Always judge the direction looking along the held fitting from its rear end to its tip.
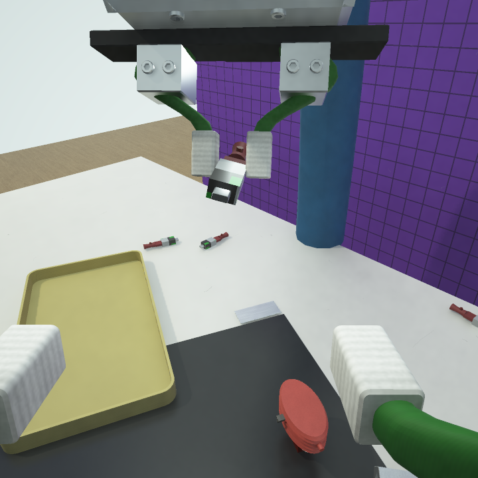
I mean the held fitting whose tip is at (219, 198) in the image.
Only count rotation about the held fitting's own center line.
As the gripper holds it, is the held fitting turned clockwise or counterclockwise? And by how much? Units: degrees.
Counterclockwise, 14 deg
